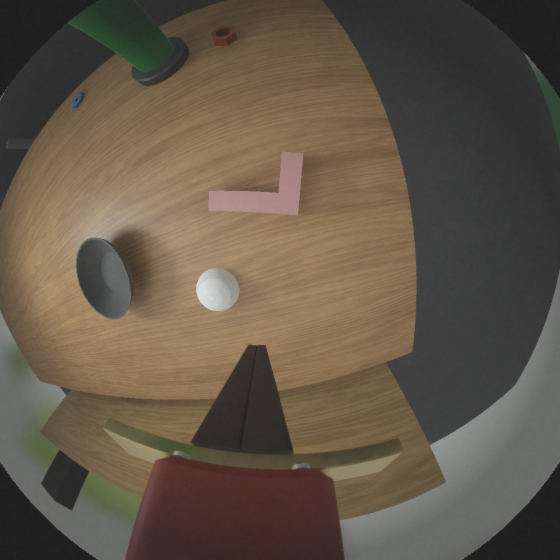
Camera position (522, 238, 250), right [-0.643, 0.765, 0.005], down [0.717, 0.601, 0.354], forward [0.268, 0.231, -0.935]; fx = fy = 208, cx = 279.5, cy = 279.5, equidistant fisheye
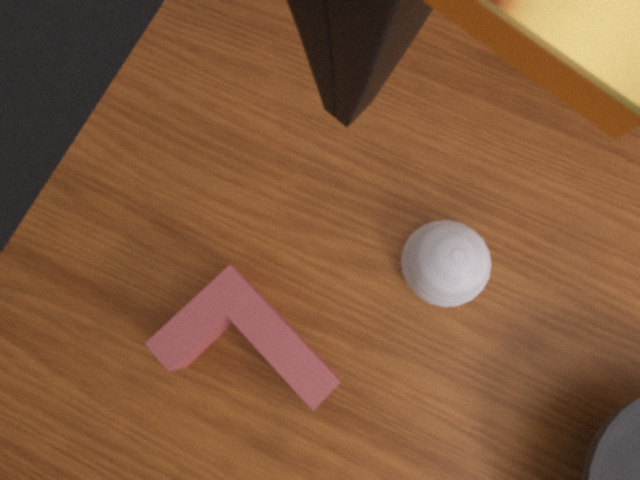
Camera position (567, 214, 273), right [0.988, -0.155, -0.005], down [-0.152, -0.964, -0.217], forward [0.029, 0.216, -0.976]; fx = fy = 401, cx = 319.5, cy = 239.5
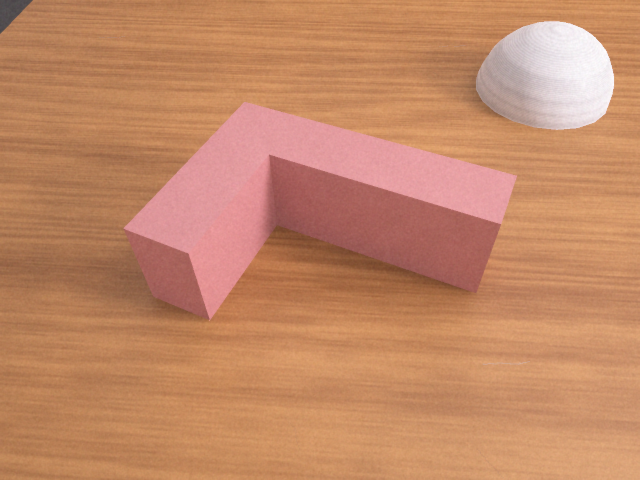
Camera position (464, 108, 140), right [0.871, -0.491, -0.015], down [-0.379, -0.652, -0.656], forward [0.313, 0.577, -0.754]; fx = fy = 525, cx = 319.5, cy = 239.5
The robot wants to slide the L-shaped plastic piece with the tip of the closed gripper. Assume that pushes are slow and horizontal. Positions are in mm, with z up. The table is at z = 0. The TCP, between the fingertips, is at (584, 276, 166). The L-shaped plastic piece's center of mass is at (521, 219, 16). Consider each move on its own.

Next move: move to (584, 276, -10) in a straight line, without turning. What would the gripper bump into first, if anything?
The table

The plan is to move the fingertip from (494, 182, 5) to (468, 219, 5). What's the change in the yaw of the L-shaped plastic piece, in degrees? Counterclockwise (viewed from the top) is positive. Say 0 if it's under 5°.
-24

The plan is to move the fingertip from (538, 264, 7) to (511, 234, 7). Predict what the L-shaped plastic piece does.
It slides, and turns counterclockwise by about 25° (seen from above).

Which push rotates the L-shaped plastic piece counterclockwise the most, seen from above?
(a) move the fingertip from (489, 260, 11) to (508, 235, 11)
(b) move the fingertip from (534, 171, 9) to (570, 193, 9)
(b)

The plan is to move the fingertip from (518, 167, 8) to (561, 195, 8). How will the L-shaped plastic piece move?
It slides, and turns counterclockwise by about 25° (seen from above).

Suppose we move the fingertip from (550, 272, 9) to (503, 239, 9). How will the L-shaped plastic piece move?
It slides, and turns counterclockwise by about 30° (seen from above).

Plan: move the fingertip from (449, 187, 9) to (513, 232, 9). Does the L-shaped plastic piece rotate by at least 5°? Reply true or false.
true

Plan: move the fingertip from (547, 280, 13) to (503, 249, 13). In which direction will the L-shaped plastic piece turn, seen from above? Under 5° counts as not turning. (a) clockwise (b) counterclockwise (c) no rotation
b

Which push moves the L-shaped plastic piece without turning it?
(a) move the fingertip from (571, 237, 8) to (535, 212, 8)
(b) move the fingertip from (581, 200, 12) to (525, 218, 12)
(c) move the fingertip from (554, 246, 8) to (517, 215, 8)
(c)

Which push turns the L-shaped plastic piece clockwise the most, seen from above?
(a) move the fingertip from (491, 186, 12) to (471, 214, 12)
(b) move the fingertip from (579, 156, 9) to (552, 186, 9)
(a)
